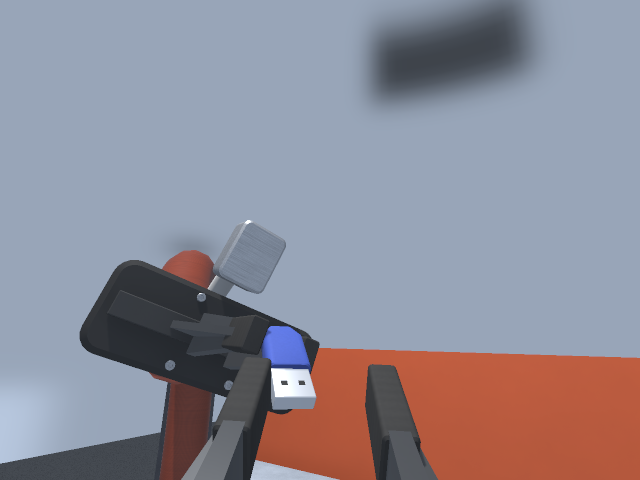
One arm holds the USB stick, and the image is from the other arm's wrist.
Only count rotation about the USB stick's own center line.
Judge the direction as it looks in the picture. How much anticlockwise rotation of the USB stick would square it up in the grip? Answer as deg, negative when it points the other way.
-21
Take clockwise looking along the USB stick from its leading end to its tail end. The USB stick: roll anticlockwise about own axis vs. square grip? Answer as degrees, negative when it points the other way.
21
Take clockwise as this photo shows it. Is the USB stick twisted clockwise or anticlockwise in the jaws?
Anticlockwise
